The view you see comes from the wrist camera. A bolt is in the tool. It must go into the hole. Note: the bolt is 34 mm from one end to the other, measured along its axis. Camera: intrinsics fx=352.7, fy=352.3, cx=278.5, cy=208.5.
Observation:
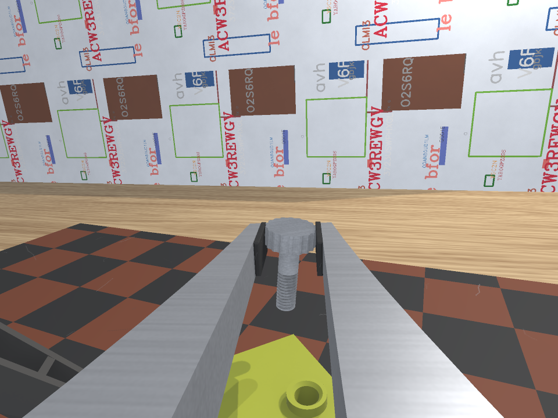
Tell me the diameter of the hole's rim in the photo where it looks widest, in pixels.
25 px
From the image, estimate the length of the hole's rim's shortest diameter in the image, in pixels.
19 px
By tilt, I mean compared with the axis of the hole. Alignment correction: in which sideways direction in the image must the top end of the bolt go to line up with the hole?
Left
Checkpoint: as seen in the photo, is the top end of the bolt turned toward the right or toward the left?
right
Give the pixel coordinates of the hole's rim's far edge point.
(306, 383)
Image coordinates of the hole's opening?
(306, 392)
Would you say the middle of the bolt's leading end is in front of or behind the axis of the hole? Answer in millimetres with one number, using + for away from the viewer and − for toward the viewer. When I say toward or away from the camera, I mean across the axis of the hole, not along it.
24.3
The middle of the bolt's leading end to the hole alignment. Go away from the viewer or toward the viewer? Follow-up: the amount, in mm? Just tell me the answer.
toward, 24.3 mm
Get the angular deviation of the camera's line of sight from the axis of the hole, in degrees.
46 degrees
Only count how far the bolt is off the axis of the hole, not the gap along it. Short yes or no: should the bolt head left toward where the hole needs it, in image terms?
No
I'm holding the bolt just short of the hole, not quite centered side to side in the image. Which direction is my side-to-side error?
Leftward.
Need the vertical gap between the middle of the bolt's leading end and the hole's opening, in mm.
19.6 mm
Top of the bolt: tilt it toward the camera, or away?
Away
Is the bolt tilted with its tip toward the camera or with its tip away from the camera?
It's tilted 2° with its tip away from the camera.
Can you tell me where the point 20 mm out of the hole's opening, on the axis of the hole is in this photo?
(305, 343)
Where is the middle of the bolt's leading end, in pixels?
(285, 305)
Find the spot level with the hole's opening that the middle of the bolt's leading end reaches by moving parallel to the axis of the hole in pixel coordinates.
(287, 347)
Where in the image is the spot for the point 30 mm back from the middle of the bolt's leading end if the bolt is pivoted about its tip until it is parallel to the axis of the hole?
(282, 235)
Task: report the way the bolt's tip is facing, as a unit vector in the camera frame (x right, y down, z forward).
[-0.06, 0.94, 0.32]
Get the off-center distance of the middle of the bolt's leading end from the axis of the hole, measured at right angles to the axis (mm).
25.2 mm
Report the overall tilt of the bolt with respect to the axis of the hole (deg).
6 degrees
